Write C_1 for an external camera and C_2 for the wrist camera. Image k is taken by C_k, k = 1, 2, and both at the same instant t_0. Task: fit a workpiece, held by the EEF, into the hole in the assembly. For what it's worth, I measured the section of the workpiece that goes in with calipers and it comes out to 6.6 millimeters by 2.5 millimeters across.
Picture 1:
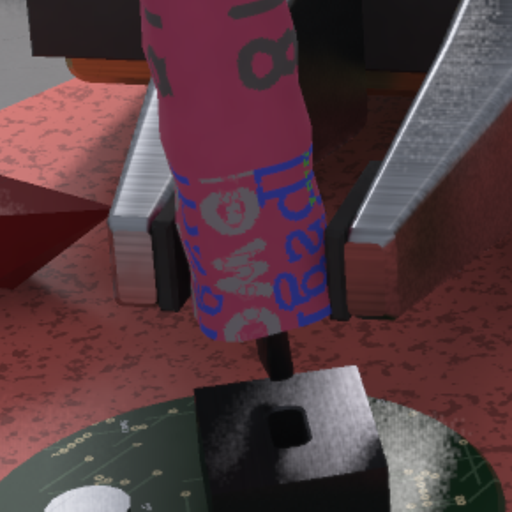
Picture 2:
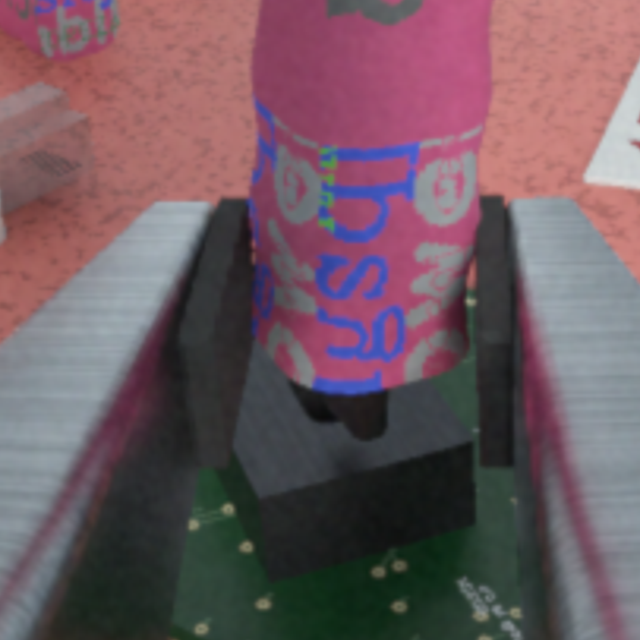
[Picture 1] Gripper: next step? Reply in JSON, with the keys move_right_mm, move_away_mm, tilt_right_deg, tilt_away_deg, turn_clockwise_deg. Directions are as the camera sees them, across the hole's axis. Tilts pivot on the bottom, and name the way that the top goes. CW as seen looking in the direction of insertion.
{"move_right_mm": 0.6, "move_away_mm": -7.2, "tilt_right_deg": 5, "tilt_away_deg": 0, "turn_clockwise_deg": 6}
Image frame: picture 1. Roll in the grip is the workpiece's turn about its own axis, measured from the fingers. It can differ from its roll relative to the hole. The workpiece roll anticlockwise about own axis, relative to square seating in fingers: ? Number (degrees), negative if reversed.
30
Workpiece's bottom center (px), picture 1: (276, 366)
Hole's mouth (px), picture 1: (287, 426)
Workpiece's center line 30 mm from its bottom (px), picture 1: (227, 85)
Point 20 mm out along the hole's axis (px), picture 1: (274, 237)
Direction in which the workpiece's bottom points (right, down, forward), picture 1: [0.08, 0.93, 0.35]
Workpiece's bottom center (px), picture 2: (353, 415)
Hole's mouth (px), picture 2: (321, 392)
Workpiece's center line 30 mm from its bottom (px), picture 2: (373, 5)
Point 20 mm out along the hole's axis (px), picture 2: (303, 151)
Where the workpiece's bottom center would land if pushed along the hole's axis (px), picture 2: (355, 445)
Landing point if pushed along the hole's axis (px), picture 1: (278, 390)
